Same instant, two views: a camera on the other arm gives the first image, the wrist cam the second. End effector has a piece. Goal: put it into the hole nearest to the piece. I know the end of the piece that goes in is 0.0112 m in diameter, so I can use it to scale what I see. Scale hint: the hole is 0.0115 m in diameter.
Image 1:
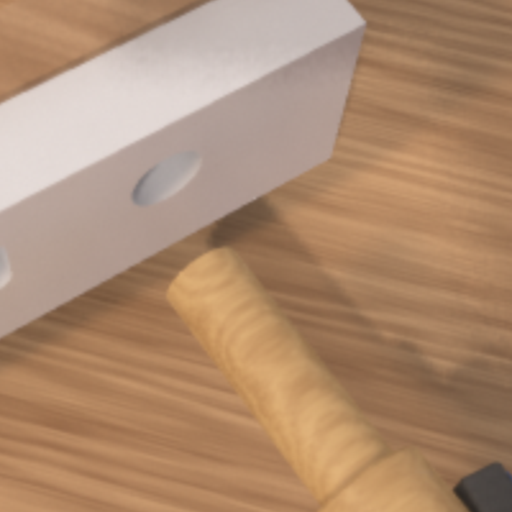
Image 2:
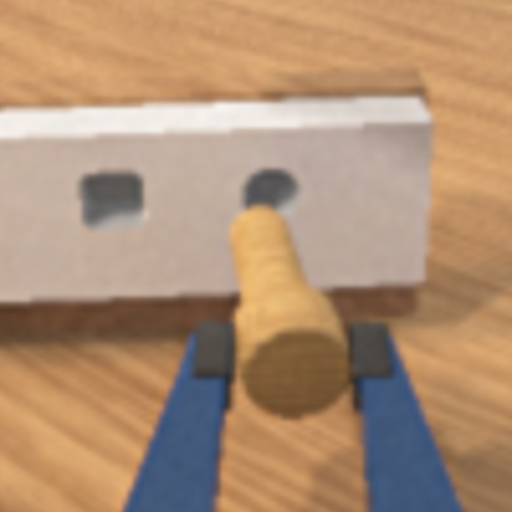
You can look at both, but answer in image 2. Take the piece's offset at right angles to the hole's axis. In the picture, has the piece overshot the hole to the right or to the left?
It has overshot to the left.
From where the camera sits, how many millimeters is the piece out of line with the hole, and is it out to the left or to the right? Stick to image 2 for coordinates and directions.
4 mm, to the left
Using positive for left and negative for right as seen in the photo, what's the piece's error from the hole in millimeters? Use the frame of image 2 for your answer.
+4 mm
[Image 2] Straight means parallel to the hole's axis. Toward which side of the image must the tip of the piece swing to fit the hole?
Right
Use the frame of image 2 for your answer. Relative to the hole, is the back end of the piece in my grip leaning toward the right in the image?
Yes
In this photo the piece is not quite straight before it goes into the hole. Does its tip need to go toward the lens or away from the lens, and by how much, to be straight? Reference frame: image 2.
Toward the lens, 3°
